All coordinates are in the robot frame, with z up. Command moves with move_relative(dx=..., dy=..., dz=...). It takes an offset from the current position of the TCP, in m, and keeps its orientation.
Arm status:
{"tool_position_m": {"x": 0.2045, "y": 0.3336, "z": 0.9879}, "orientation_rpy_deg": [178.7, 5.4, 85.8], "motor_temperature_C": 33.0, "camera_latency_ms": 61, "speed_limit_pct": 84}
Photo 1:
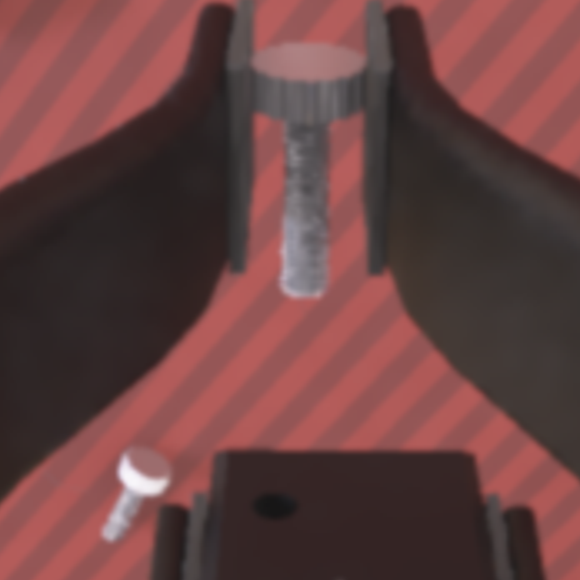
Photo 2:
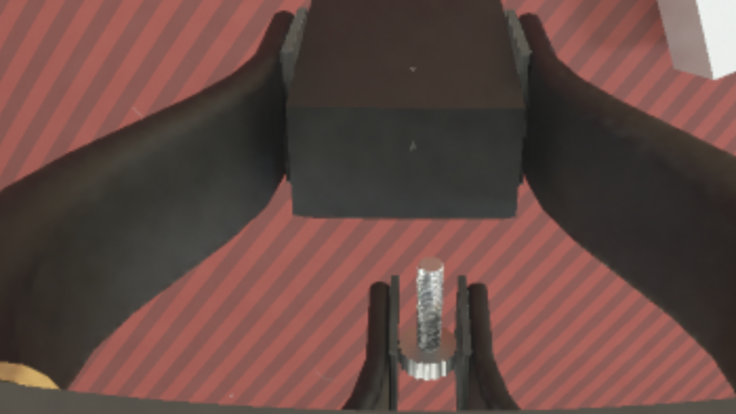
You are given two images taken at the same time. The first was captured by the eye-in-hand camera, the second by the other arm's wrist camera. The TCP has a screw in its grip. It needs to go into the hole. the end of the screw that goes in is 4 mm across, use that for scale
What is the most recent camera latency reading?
61 ms
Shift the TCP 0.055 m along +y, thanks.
move_relative(dx=0.0000, dy=0.0550, dz=0.0000)
